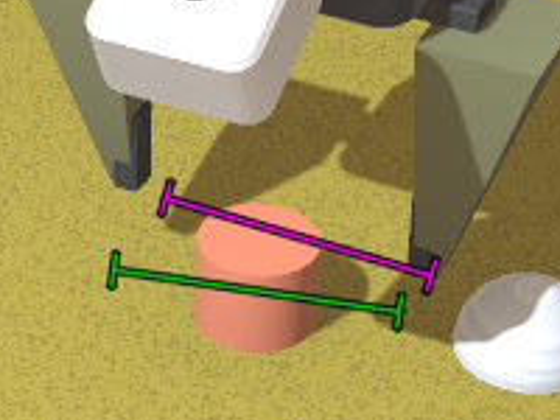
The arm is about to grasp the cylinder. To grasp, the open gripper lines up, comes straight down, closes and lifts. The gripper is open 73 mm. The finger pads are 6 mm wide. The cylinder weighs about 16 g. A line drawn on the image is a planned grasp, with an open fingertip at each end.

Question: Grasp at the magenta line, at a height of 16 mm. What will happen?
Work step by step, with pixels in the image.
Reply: Open fingertips: (166, 198) and (431, 275)
Way in: clear.
The fingers overlap it by 7 mm from their tips.
They only catch its edge, so the first finger pushes it aside.
Answer: A finger catches its edge, and pushes it aside.
